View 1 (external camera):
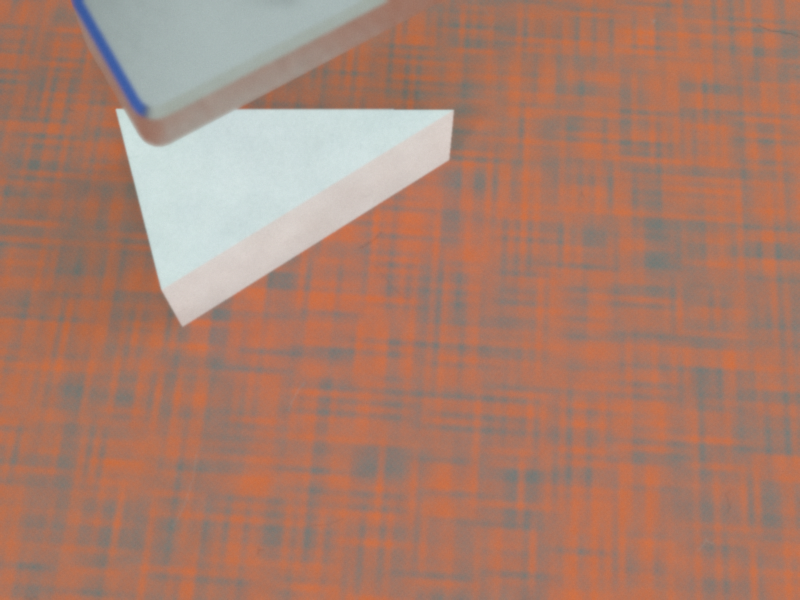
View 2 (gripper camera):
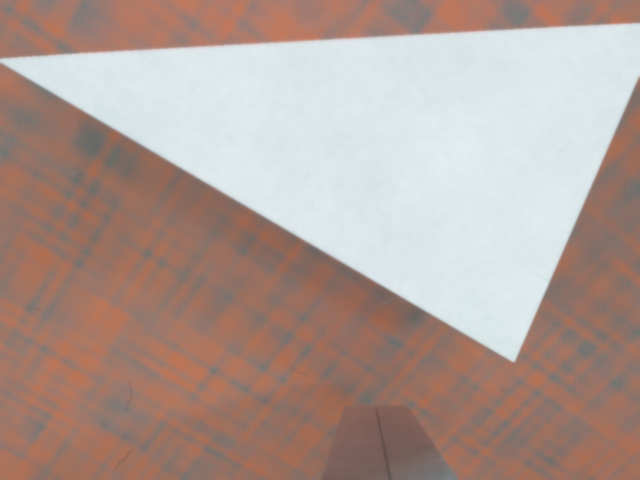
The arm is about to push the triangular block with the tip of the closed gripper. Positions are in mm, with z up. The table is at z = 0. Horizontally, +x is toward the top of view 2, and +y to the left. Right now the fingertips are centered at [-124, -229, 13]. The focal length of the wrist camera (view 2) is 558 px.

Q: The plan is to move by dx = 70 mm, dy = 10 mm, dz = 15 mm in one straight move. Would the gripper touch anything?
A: Yes.

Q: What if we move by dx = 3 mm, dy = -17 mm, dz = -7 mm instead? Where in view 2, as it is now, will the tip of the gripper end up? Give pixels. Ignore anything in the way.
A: [459, 397]

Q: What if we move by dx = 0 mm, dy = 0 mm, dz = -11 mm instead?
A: [368, 397]

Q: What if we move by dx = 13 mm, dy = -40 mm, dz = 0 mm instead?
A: [601, 369]
